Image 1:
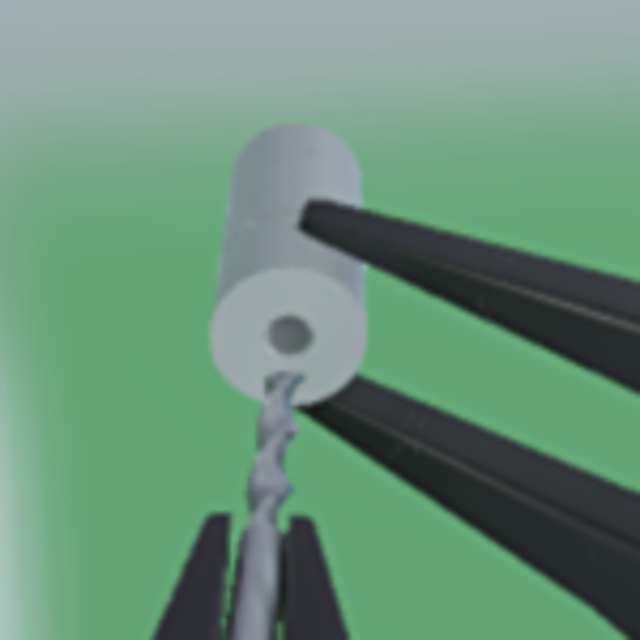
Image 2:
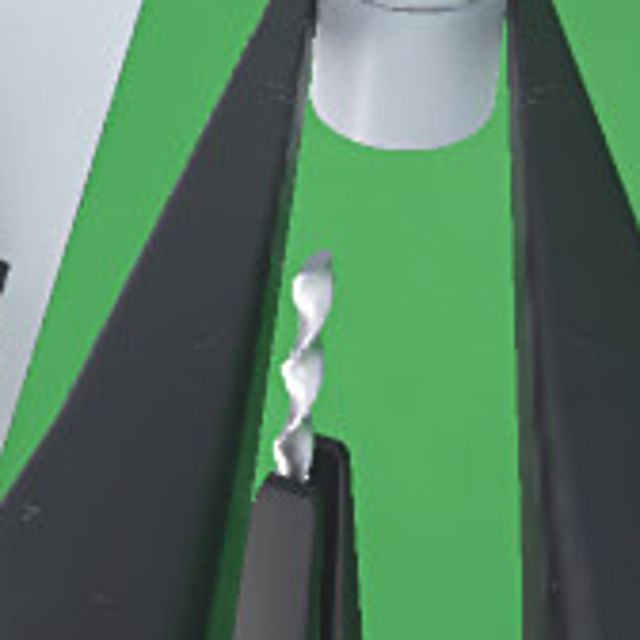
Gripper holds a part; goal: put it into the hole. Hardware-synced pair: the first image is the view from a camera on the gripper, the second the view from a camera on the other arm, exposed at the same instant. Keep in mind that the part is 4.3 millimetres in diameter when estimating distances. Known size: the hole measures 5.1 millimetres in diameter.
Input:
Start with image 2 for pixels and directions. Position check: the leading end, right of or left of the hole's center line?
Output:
Left

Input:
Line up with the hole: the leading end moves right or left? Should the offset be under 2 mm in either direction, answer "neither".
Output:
Right

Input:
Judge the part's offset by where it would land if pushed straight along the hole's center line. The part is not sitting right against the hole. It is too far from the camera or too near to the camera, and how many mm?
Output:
Too far from the camera, by 3 mm.

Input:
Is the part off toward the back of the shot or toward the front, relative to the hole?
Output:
Toward the back

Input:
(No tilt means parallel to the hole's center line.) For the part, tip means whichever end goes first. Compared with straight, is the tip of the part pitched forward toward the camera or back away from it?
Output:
The tip is pitched forward toward the camera.

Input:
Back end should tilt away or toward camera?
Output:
toward

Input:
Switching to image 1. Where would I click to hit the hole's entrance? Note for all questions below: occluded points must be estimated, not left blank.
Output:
(288, 337)

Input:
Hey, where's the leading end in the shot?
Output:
(284, 379)

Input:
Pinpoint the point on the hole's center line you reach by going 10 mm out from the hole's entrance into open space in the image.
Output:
(286, 383)

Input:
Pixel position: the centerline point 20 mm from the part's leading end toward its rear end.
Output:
(270, 485)

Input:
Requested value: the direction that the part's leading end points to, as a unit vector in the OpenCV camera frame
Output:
[-0.05, -0.30, 0.95]

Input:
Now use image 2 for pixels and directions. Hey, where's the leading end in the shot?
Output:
(316, 261)

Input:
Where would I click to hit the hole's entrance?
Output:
(404, 92)

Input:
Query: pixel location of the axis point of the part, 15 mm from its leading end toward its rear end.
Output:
(302, 375)

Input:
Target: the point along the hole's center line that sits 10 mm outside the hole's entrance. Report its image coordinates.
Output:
(395, 180)

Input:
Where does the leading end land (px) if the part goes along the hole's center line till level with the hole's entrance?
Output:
(332, 70)

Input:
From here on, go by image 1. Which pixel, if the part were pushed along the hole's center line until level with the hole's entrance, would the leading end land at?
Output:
(289, 276)
